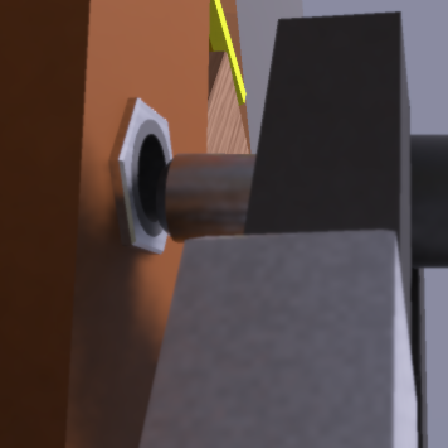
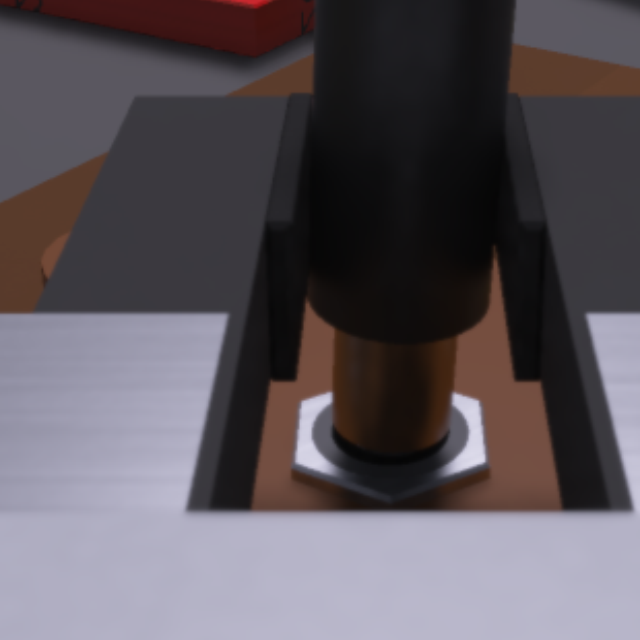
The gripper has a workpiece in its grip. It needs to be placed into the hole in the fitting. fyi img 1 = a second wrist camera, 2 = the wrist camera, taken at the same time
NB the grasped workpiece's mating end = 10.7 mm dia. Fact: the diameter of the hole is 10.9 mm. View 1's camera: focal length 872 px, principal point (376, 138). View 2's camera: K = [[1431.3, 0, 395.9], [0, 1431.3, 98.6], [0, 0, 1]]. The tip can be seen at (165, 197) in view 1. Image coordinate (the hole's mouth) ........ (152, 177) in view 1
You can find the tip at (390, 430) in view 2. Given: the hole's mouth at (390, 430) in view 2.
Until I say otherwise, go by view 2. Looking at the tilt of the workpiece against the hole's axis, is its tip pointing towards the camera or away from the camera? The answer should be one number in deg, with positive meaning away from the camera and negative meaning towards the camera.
1.7

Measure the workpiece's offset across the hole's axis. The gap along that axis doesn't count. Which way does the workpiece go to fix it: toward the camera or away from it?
Away from the camera, 3.3 mm.

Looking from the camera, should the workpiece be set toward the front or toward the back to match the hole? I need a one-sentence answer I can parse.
It should be set toward the back.

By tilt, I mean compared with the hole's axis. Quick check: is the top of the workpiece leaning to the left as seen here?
No.
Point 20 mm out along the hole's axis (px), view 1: (313, 170)
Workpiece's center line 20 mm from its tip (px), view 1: (331, 199)
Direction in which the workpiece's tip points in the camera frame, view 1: [-1.00, -0.01, 0.07]
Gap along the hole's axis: 2.3 mm
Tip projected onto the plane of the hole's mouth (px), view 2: (390, 451)
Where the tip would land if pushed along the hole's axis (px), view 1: (147, 198)
